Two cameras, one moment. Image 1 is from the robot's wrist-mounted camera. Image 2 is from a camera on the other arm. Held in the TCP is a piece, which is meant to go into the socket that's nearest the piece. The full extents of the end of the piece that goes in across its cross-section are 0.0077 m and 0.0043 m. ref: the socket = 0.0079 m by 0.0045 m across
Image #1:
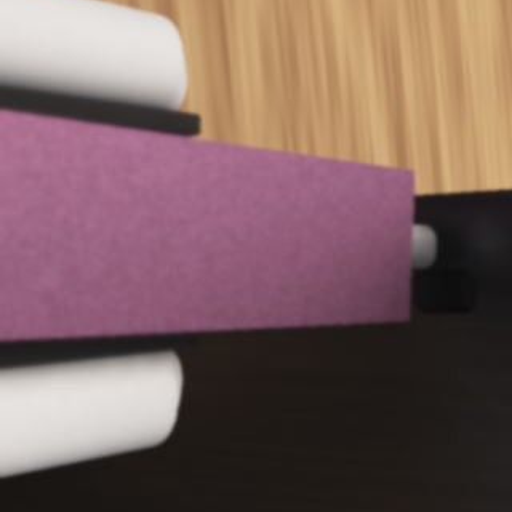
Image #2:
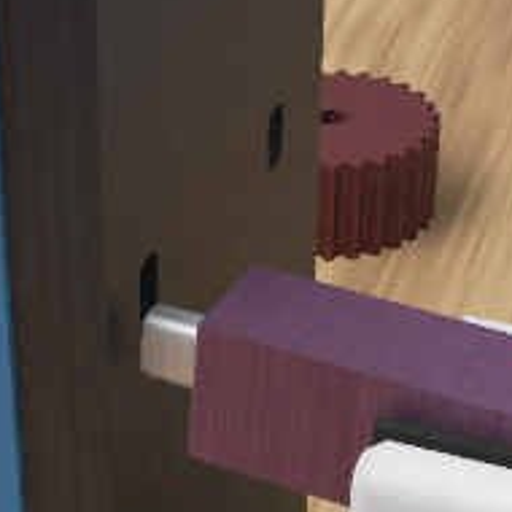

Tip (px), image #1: (407, 246)
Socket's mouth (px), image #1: (444, 291)
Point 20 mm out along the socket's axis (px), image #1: (296, 301)
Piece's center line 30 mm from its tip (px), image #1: (126, 233)
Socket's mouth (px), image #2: (149, 289)
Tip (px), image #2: (150, 338)
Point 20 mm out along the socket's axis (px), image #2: (332, 327)
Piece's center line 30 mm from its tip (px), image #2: (429, 421)
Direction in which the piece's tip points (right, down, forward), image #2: [-0.86, -0.29, 0.42]
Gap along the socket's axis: 0.0022 m
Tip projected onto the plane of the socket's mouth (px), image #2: (131, 334)
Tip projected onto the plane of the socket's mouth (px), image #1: (421, 246)

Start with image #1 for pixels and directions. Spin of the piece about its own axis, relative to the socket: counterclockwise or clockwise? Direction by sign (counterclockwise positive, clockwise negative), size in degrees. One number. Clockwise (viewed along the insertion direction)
-3

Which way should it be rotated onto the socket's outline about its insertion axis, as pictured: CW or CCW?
CCW

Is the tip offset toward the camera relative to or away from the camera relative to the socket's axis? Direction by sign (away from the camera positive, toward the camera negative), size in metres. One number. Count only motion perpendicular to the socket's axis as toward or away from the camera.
+0.0027

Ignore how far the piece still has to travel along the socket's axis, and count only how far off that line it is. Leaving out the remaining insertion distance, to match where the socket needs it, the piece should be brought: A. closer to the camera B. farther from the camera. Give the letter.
A

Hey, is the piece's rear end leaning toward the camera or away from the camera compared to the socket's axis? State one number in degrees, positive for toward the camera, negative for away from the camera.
-3

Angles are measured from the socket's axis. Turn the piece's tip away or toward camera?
away

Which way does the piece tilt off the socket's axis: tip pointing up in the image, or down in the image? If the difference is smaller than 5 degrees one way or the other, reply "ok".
ok

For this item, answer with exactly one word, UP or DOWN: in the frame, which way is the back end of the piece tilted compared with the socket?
UP

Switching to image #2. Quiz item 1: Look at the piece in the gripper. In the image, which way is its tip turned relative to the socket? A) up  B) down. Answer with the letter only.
A
